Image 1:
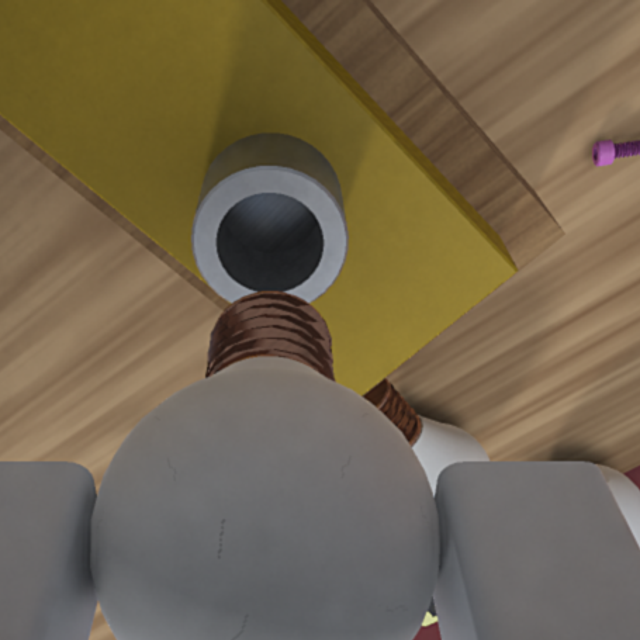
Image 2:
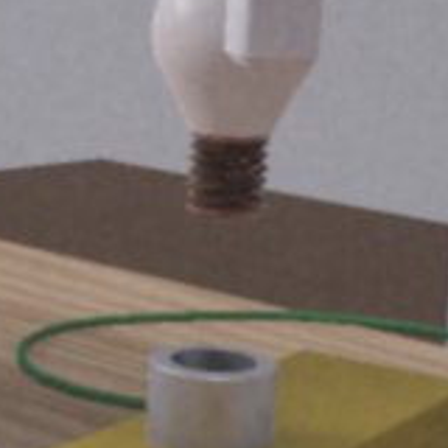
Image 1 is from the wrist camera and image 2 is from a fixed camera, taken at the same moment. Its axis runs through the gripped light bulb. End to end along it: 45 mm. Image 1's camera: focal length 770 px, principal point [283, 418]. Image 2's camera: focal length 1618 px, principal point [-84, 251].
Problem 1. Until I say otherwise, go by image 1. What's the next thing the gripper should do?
It's lined up and straight, so push it straight in.
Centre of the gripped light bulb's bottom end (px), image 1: [271, 342]
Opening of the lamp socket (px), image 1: [270, 245]
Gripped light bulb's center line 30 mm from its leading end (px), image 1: [266, 531]
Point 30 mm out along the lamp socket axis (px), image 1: [266, 359]
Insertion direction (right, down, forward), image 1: [0.00, -0.60, 0.80]
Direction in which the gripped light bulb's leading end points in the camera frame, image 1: [0.00, -0.60, 0.80]
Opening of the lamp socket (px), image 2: [213, 360]
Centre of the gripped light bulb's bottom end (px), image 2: [225, 211]
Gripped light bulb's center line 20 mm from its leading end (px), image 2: [232, 95]
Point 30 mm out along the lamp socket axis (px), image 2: [223, 193]
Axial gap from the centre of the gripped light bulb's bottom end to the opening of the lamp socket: 27 mm
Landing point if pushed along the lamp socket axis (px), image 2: [215, 361]
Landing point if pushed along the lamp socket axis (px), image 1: [273, 243]
